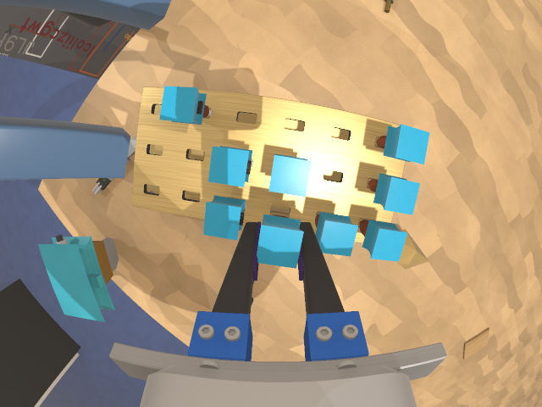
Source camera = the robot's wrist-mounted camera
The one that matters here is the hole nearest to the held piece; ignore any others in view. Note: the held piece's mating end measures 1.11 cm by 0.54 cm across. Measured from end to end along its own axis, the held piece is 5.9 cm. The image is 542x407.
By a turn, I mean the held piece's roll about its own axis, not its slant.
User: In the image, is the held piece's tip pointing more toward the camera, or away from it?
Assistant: away
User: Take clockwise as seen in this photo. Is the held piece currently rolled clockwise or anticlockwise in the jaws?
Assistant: clockwise
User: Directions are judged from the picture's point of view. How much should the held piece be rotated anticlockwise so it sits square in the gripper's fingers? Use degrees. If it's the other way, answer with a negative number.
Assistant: +9
